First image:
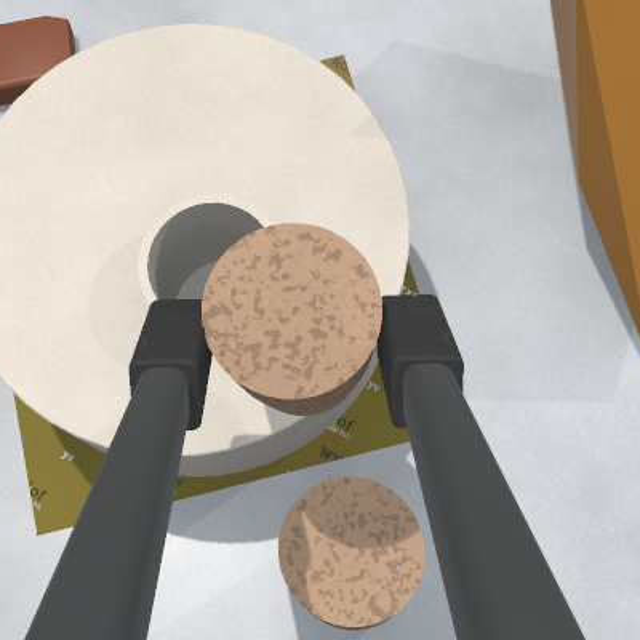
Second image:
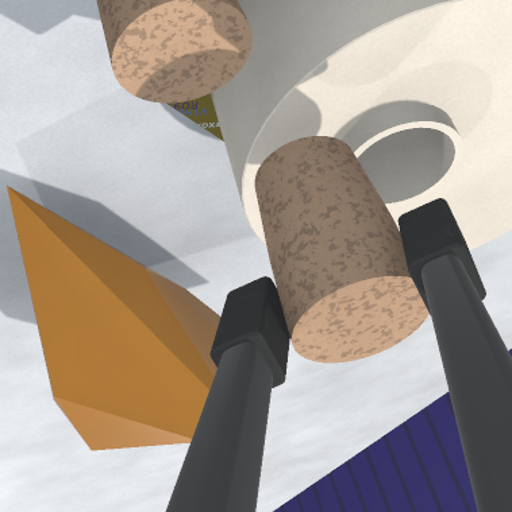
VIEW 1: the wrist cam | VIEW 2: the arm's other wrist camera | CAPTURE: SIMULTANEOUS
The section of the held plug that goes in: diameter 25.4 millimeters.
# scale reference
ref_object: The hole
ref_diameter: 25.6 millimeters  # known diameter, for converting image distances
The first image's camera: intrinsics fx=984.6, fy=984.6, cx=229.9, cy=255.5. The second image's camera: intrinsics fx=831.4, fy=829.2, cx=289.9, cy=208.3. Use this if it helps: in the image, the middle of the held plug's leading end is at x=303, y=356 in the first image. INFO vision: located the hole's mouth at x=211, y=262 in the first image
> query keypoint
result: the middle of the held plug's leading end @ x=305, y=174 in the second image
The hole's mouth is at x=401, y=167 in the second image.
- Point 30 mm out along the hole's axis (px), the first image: x=192, y=209
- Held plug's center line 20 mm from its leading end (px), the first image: x=297, y=333
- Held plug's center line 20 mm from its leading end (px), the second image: x=333, y=247
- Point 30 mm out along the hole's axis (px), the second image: x=449, y=273
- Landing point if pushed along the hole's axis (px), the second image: x=298, y=154
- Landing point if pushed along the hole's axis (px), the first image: x=303, y=363
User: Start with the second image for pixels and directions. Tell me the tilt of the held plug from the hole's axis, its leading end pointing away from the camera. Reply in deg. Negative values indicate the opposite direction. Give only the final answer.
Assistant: 2
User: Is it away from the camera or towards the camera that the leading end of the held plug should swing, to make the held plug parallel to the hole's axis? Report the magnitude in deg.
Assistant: 2° towards
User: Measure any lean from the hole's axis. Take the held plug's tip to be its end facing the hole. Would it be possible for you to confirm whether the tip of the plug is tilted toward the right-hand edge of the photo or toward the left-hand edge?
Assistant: It is tilted toward the left-hand edge.
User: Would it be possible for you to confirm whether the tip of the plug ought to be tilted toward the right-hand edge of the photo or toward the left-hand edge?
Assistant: It ought to be tilted toward the right-hand edge.
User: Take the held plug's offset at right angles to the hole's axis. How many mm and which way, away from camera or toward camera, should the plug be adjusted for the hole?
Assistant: 18.4 mm away from the camera.
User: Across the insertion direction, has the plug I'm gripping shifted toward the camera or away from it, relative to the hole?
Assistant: It has shifted toward the camera.
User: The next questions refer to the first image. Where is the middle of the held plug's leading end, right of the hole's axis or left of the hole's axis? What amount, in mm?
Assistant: 12.8 mm right
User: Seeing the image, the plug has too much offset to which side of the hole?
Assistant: The right
